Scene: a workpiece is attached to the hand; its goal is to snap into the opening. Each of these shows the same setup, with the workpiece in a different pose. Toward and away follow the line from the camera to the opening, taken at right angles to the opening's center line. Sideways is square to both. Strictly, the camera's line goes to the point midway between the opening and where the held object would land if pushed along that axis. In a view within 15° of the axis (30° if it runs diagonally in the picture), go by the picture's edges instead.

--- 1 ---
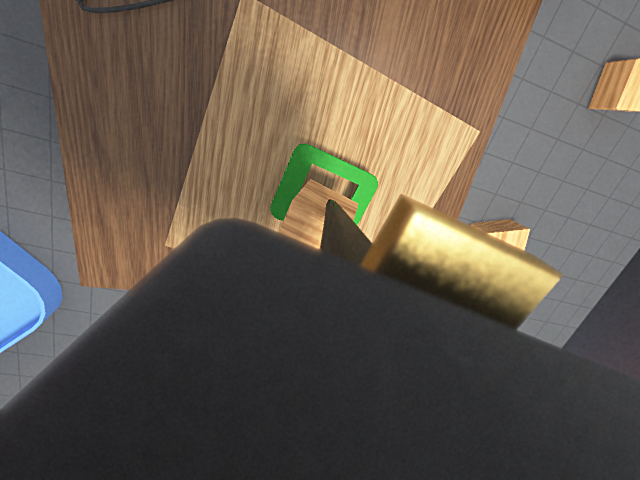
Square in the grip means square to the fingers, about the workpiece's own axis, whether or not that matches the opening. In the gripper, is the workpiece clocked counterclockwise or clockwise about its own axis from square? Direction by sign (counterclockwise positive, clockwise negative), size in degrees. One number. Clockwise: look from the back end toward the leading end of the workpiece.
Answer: -1
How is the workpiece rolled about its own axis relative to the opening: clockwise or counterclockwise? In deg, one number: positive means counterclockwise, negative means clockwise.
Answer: 1
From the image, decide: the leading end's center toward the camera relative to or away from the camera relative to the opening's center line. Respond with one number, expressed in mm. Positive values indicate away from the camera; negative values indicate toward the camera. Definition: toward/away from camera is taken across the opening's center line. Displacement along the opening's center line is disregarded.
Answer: 1.1
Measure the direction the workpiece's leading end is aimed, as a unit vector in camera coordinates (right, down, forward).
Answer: [0.21, -0.45, 0.87]

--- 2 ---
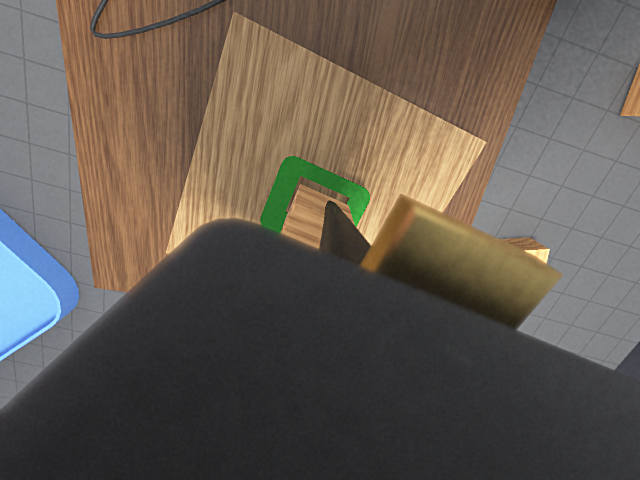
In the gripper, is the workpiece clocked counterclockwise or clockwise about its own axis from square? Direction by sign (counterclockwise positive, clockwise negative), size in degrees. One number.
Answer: 0
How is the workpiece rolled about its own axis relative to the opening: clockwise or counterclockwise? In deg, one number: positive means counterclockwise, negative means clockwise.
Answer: 0
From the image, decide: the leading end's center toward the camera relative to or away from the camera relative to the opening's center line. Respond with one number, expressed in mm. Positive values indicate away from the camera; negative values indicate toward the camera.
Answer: 0.0
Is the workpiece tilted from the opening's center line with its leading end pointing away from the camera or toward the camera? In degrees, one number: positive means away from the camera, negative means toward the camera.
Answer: 0
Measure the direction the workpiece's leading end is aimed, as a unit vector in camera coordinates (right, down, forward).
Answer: [0.00, -0.38, 0.92]

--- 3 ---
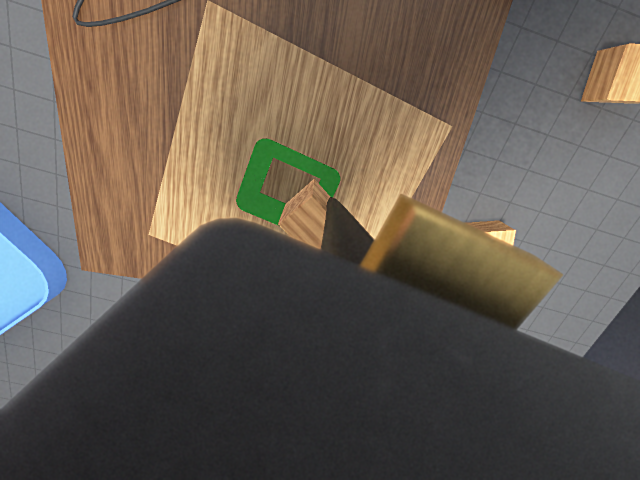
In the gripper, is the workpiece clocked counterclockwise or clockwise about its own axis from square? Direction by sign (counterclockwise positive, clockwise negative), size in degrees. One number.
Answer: -24
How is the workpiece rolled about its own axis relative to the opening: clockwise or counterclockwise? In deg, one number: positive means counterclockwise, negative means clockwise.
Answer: -24
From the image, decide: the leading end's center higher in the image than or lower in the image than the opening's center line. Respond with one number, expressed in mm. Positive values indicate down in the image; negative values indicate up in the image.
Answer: 8.4
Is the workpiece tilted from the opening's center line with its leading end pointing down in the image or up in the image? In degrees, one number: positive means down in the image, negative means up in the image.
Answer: 0
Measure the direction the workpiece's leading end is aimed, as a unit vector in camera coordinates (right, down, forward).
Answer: [0.00, -0.38, 0.92]

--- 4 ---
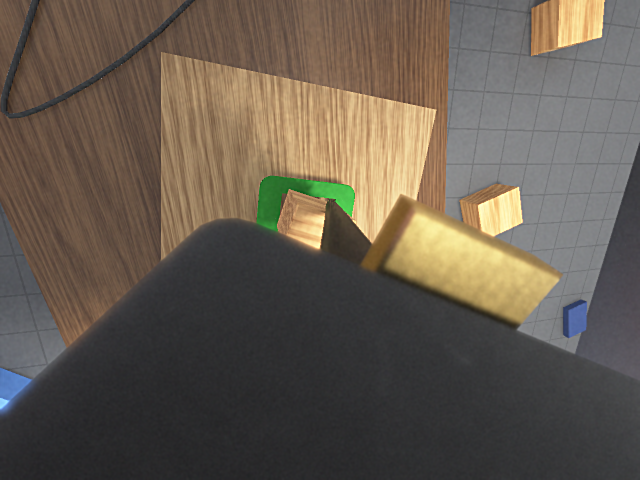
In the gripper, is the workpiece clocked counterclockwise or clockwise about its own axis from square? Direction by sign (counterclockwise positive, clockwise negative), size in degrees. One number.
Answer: 3
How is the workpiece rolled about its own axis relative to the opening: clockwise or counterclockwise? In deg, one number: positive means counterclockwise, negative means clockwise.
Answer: -12
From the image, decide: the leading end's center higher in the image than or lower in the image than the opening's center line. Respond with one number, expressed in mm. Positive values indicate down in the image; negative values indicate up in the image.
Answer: -2.6
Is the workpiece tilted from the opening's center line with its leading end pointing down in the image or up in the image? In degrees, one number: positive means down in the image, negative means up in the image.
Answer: -2
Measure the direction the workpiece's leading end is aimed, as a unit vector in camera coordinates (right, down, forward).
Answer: [-0.21, -0.32, 0.92]

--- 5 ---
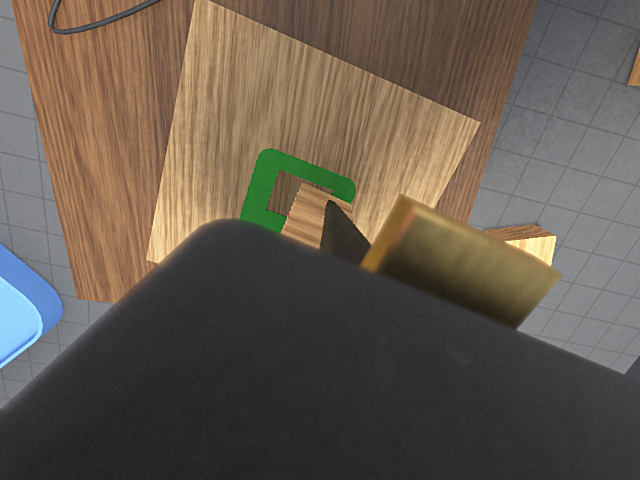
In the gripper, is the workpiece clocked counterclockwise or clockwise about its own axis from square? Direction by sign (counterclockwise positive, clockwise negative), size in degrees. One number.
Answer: 0
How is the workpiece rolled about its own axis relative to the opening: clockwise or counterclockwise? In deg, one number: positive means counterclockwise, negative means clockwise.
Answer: -3
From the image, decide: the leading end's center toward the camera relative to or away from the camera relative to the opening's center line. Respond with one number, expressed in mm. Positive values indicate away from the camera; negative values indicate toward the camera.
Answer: 3.8
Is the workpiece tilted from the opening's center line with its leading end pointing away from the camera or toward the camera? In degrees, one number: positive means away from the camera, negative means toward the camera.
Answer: -2
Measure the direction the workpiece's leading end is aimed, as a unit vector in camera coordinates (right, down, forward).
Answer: [0.04, -0.41, 0.91]

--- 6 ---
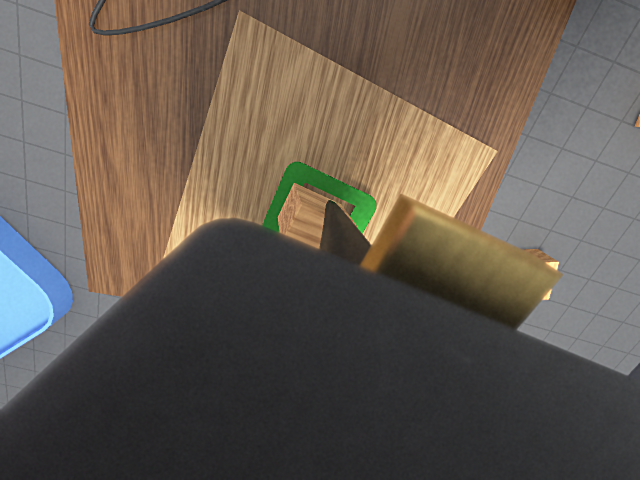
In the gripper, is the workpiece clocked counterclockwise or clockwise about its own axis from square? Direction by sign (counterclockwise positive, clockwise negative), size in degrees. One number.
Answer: -3
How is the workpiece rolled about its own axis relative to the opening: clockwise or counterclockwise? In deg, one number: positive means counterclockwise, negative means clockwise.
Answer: -2
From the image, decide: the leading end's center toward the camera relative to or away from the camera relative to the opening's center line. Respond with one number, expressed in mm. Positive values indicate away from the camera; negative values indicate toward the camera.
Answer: -2.9
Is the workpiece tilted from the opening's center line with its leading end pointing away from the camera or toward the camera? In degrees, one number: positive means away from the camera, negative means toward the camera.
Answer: -2
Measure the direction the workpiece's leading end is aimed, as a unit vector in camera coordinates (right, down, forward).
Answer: [-0.17, -0.41, 0.90]

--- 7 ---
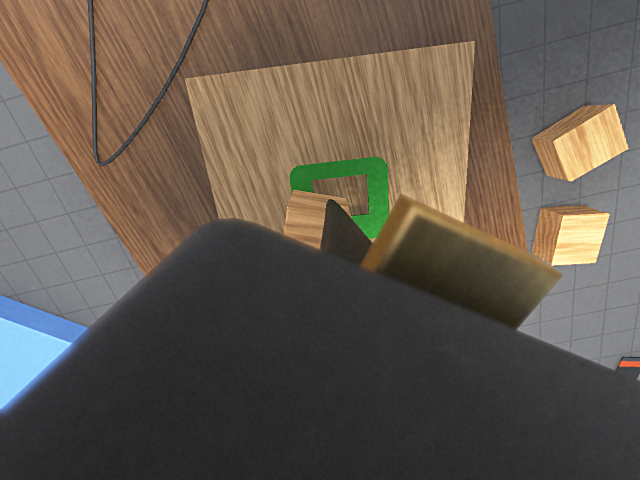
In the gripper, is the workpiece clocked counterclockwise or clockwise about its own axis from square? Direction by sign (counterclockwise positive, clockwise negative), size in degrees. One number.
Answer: 15
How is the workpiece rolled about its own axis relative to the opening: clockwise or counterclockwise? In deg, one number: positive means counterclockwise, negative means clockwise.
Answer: -16
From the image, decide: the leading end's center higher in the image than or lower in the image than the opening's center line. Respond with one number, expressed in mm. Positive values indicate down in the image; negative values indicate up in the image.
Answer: 6.0
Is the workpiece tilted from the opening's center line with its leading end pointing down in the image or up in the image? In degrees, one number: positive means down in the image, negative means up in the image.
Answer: -1
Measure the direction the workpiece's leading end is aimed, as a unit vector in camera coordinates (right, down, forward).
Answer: [0.00, -0.38, 0.92]

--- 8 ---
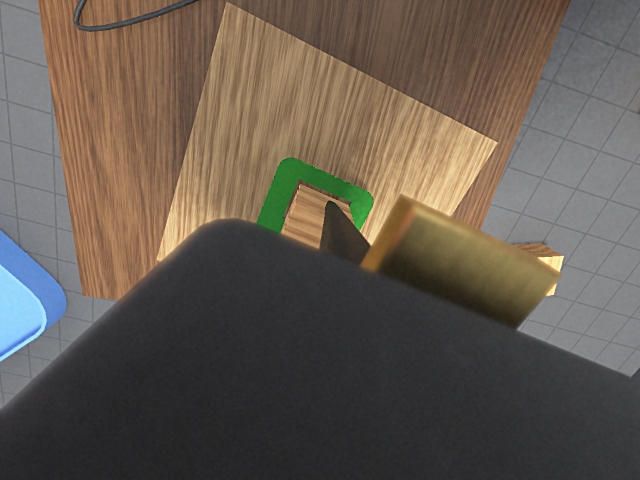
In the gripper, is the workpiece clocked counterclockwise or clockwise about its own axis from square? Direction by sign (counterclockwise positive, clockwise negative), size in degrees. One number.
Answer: 0
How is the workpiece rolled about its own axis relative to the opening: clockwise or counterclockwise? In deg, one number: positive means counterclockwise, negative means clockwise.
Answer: 0
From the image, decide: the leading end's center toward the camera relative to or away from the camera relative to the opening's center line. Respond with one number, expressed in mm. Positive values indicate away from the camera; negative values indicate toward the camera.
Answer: 0.8
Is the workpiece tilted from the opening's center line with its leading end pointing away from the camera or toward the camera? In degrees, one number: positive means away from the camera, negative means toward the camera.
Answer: 0
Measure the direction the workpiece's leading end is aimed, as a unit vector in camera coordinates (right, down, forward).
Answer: [0.00, -0.38, 0.92]
